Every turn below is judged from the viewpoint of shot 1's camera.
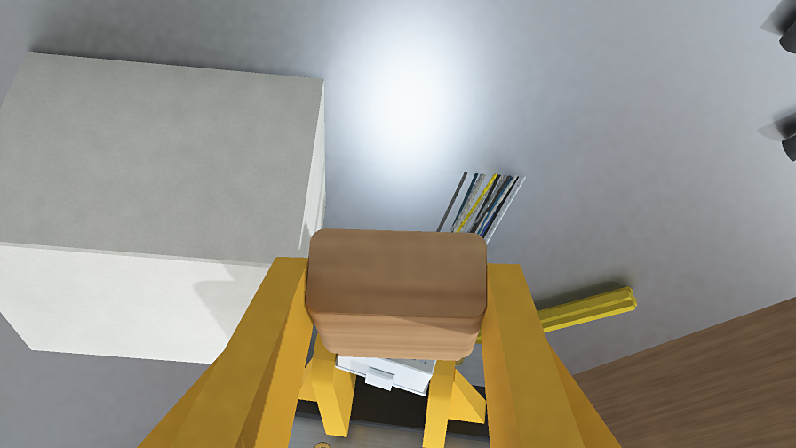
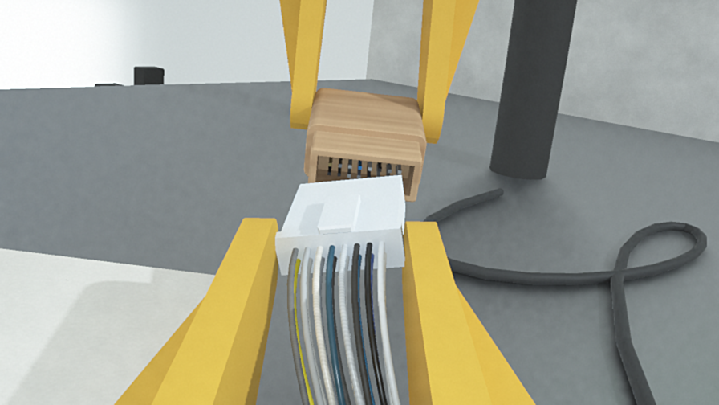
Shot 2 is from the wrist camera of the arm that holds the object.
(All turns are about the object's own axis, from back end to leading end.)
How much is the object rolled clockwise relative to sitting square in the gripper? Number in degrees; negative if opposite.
9
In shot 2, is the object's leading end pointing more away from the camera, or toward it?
Away
